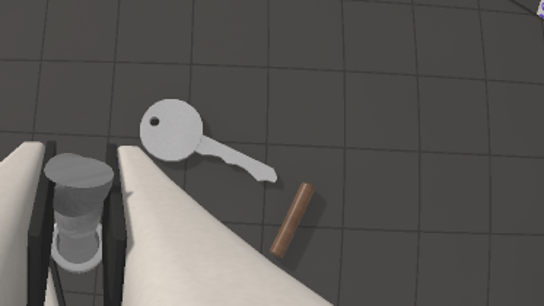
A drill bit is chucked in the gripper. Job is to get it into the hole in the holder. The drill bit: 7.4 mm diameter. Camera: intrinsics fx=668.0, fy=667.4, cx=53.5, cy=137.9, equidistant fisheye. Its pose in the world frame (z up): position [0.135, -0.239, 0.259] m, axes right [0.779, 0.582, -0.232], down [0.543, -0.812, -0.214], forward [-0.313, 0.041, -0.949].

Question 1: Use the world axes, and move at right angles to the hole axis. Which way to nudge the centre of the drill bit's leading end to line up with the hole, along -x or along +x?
+x

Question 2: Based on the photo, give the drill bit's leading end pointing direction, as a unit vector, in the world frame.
[-0.16, -0.13, -0.98]

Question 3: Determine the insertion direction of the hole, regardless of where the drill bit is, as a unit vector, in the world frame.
[-0.15, -0.12, -0.98]

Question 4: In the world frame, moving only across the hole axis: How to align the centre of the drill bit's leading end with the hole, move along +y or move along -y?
-y

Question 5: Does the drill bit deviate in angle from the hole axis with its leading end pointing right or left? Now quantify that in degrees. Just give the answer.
0.8 deg left

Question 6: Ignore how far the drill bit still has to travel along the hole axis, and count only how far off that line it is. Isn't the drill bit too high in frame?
Yes

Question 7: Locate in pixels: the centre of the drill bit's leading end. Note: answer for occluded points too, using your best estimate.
[76, 233]

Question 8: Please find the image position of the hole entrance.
[77, 242]

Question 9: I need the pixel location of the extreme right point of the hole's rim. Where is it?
[99, 241]

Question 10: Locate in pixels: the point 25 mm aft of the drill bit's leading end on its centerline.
[77, 220]

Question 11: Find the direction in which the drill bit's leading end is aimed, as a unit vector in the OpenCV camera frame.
[0.03, 0.23, 0.97]

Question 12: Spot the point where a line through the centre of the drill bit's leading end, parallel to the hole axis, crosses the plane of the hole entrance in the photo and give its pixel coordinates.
[77, 234]

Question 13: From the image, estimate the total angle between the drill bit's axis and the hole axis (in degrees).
0.8
